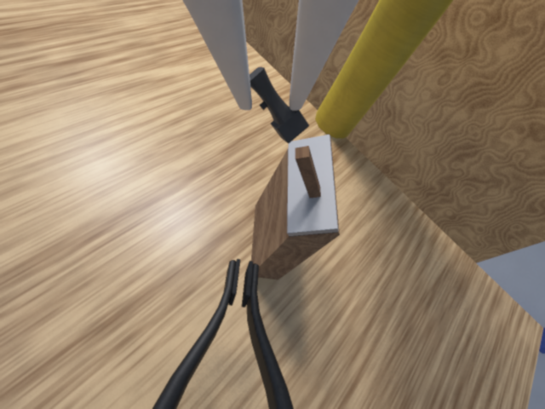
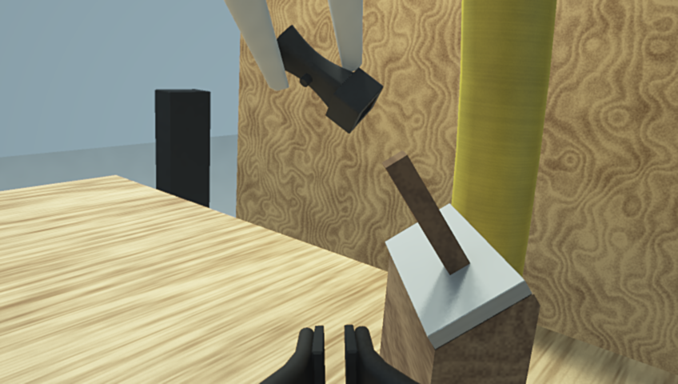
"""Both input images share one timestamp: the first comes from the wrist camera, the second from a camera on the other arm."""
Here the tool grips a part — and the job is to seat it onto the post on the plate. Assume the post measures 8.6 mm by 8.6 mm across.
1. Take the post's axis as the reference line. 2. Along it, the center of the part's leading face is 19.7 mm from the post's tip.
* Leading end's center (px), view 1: (294, 132)
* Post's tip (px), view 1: (302, 152)
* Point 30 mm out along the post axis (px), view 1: (290, 114)
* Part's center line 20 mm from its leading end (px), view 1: (273, 101)
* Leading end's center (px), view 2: (366, 110)
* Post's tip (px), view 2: (394, 158)
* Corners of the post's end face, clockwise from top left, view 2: (381, 162), (402, 150), (407, 154), (385, 168)
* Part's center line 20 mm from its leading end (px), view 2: (319, 74)
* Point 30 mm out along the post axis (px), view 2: (349, 83)
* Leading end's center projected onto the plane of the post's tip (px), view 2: (395, 160)
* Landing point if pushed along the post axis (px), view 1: (302, 155)
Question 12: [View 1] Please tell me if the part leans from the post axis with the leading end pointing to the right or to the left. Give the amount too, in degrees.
16 deg right
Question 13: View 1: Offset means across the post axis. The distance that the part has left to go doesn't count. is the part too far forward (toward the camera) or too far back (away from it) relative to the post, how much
too far forward, 2.2 mm
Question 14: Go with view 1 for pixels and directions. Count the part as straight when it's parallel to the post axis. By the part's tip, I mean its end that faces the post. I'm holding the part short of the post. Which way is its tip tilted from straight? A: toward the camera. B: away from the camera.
A
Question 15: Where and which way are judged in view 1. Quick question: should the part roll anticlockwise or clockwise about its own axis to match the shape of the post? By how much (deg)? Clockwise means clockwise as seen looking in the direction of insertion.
31 deg clockwise
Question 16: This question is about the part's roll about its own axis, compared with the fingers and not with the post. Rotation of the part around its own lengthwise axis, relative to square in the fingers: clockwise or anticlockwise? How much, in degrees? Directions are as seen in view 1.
19 deg anticlockwise
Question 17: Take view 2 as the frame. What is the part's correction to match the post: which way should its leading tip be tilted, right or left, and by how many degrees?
Left, 21 degrees
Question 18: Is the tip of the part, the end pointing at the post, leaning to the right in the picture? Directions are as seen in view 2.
Yes
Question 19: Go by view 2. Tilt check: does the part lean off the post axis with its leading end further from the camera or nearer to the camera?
Nearer
